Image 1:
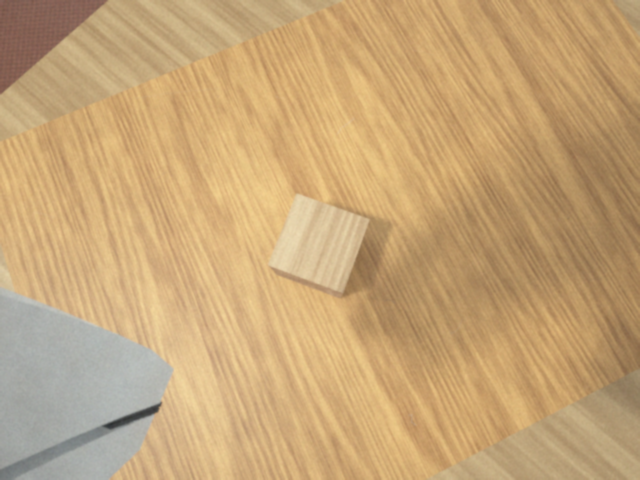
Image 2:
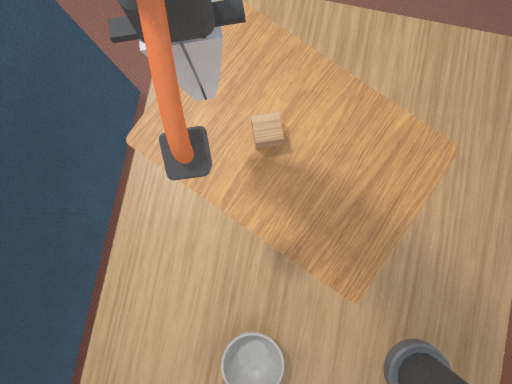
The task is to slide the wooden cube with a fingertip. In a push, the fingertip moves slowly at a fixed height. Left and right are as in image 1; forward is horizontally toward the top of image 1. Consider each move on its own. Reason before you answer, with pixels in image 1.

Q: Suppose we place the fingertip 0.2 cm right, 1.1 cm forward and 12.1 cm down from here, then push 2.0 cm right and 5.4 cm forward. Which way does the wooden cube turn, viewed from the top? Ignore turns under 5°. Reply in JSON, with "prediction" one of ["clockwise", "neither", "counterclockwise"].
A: Center of mass: (319, 249)
Path: (248, 338) to (288, 239)
Looking along the push, its line passes 1.9 cm left of the center of mass.
Pushing on the left turns it clockwise.
Answer: {"prediction": "clockwise"}

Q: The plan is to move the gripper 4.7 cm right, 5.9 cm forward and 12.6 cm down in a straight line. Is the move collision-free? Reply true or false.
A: Path of the gripper's tip: (144, 399) to (332, 252)
Height above the table: 14.0 cm to 1.4 cm
After 11.7 cm, a finger hits the wooden cube at (305, 264).
Answer: false

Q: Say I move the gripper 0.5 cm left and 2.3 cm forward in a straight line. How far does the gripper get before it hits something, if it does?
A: Path of the gripper's tip: (144, 399) to (134, 302)
Height above the table: 14.0 cm to 14.0 cm
Nothing is in the way.
Answer: All the way
